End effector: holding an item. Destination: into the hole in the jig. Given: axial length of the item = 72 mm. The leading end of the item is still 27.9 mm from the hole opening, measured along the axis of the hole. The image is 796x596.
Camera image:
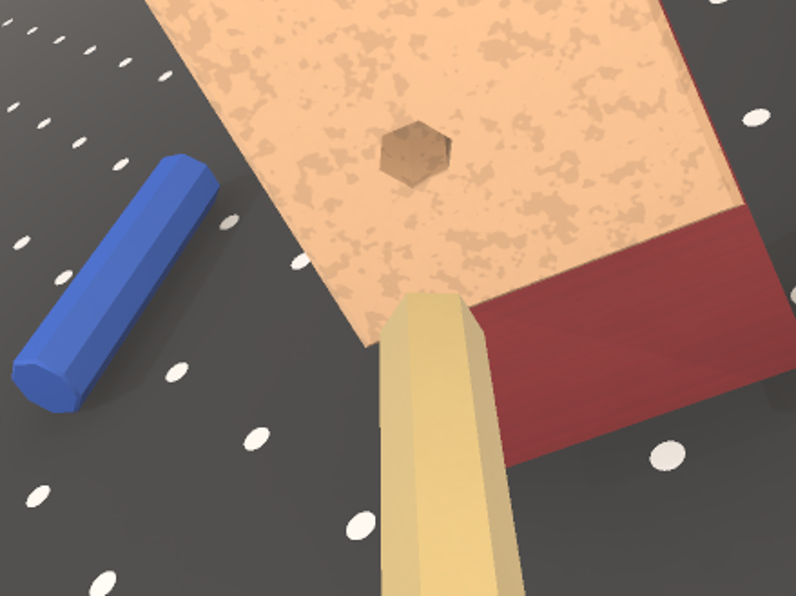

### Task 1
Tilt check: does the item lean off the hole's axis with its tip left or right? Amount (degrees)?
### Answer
0.5° left
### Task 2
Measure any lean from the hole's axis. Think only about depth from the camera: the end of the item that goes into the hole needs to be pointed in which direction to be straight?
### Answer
Toward the camera
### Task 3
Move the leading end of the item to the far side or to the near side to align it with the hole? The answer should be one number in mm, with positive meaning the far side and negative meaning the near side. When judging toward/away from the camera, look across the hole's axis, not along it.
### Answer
4
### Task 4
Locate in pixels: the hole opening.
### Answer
[415, 154]
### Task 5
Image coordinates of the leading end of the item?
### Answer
[431, 329]
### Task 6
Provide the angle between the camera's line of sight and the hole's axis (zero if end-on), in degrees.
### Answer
32.1
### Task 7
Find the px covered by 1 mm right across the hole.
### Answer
11.6
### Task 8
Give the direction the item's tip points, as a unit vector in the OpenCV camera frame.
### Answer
[0.01, -0.33, 0.94]
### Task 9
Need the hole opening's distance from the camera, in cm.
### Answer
10.4 cm
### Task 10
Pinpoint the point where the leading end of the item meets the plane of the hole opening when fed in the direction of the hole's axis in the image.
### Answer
[417, 111]
